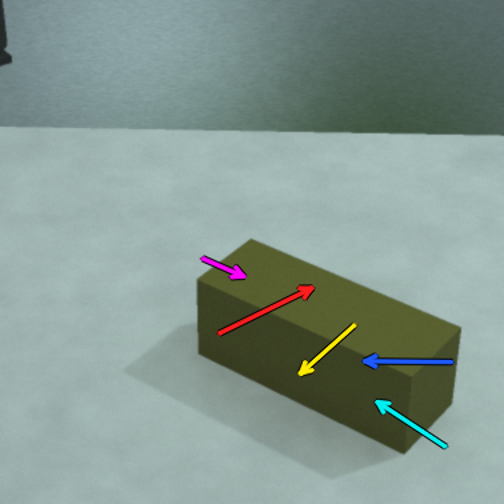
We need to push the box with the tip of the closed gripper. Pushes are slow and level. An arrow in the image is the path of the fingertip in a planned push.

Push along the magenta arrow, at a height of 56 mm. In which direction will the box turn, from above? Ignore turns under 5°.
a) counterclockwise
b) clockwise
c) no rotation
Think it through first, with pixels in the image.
The push goes from [203, 258] to [243, 276].
In the image, it goes mostly right.
The center of mass is at [323, 341]. Projected to the push's height, it's at [325, 313].
The push's line passes through the center of mass.
Pushing right, through the center of mass, slides it with almost no turn.
Answer: c
